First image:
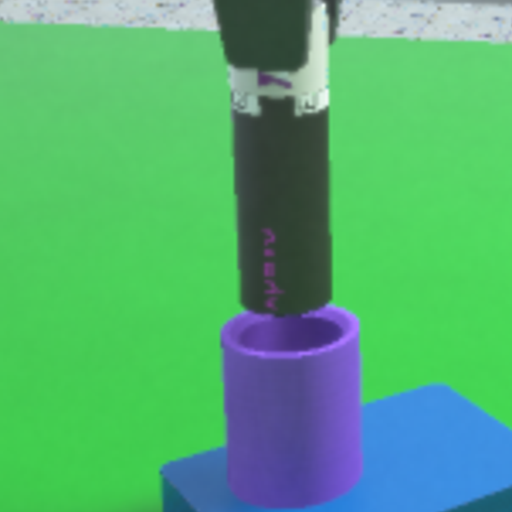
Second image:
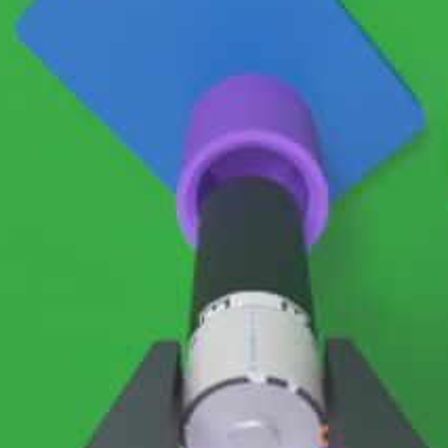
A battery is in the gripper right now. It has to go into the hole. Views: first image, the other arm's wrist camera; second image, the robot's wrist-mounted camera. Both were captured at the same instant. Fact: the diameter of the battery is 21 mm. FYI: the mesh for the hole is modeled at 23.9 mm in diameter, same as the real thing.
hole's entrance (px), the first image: [291, 328]
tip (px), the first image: [286, 299]
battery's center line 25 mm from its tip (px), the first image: [283, 197]
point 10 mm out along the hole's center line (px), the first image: [289, 288]
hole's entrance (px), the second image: [252, 205]
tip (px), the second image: [250, 224]
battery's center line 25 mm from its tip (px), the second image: [251, 283]
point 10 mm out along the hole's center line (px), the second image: [252, 226]
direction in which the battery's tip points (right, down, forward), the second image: [0.00, -0.59, 0.80]
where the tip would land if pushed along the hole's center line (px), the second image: [250, 209]
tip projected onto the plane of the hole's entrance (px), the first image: [287, 327]
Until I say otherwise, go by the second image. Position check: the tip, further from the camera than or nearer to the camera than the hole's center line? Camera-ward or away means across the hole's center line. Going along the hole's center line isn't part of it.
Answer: further
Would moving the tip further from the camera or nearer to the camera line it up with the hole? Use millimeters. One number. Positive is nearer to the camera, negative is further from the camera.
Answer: 1
